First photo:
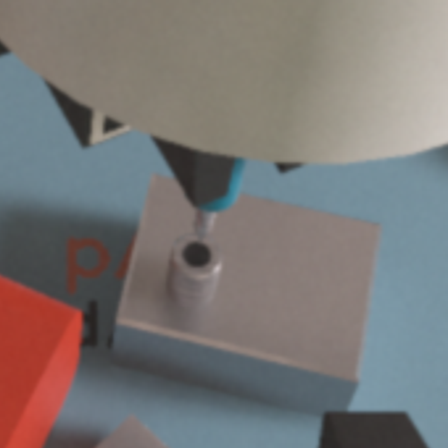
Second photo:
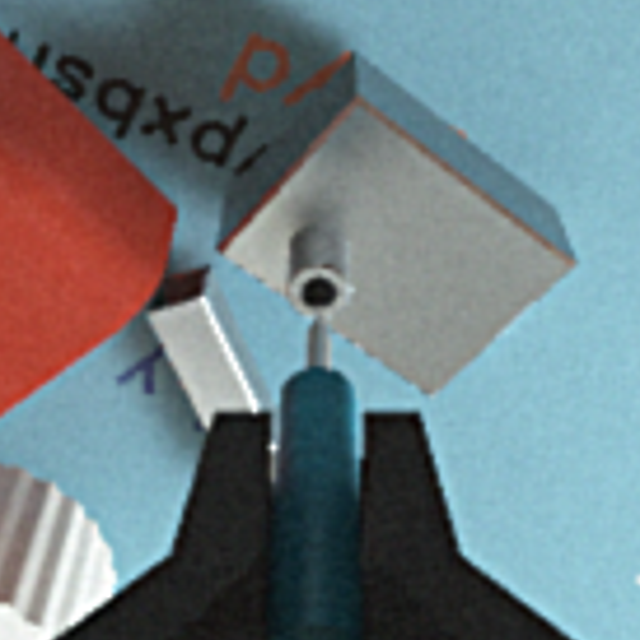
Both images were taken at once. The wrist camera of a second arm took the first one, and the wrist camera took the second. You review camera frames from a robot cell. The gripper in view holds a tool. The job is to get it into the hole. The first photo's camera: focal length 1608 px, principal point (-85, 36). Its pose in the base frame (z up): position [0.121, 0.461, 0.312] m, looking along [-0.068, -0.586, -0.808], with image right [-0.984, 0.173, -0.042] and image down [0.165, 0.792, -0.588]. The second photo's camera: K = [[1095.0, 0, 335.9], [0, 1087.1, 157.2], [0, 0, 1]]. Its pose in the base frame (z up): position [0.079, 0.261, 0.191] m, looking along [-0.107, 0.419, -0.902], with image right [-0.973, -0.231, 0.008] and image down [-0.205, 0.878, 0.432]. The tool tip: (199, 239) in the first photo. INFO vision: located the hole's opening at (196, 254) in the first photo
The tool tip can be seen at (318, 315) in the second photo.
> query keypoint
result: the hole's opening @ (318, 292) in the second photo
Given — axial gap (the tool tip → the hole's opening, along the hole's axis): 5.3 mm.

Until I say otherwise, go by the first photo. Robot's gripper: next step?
It's lined up and straight, so push it straight in.
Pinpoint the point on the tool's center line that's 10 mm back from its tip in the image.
(206, 209)
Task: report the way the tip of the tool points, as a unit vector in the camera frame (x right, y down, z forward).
[0.04, 0.59, 0.81]
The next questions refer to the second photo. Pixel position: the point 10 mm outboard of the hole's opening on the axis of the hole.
(318, 336)
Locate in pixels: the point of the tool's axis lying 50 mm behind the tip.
(315, 632)
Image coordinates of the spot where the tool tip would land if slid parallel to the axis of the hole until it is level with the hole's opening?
(318, 292)
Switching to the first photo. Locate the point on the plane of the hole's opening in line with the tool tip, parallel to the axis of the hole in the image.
(196, 254)
